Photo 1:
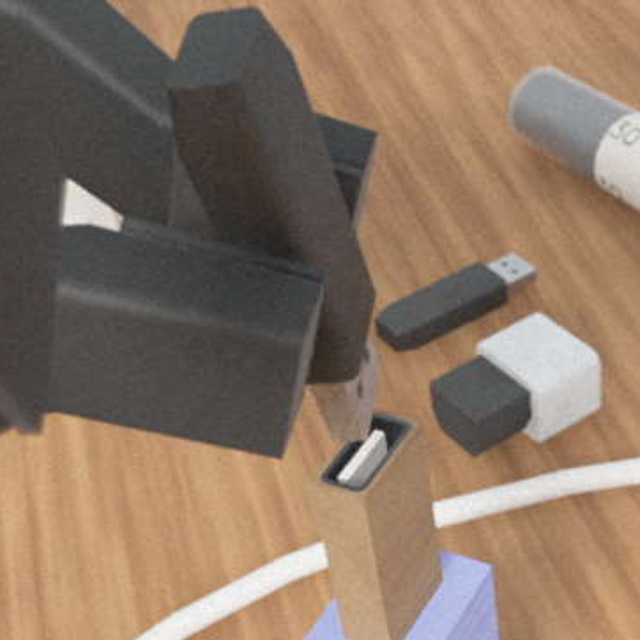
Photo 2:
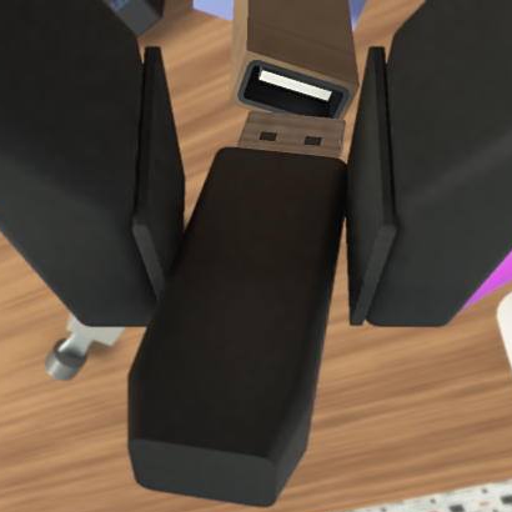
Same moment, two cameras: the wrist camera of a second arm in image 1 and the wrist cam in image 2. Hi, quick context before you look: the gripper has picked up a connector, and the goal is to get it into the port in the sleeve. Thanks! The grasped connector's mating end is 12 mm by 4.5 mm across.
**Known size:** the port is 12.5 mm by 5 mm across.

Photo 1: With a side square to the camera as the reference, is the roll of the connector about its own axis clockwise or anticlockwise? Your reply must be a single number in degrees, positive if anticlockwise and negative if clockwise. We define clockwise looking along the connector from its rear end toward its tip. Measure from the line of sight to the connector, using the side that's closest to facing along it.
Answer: -26

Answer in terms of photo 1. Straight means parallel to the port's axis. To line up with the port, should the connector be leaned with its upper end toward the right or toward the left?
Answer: Its upper end should be leaned toward the right.

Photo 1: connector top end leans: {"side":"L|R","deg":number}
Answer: {"side":"L","deg":8}

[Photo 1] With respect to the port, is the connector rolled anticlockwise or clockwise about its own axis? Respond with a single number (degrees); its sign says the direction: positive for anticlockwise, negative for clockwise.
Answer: +19

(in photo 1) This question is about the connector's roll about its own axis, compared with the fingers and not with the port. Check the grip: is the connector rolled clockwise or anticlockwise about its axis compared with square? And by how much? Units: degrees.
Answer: 0°

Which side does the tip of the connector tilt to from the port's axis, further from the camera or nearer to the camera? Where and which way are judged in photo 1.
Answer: further

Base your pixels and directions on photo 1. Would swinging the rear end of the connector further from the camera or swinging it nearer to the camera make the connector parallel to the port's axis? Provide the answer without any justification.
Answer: further
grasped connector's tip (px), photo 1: (357, 404)
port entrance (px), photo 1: (366, 451)
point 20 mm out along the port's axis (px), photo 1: (344, 324)
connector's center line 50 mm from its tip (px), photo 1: (218, 57)
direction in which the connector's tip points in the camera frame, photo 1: [0.22, 0.58, 0.78]
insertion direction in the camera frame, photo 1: [0.10, 0.71, 0.69]
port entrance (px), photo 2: (293, 95)
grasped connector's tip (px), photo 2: (296, 130)
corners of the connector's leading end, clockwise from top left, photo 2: (249, 109), (346, 118), (343, 151), (249, 141)
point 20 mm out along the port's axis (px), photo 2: (297, 197)
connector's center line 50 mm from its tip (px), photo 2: (206, 462)
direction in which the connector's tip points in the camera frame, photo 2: [0.17, -0.73, 0.66]
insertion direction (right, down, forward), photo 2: [0.00, -0.81, 0.59]
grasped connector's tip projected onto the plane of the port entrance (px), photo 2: (295, 94)
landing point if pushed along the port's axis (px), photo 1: (365, 450)

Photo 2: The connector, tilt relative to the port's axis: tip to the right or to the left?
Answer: right
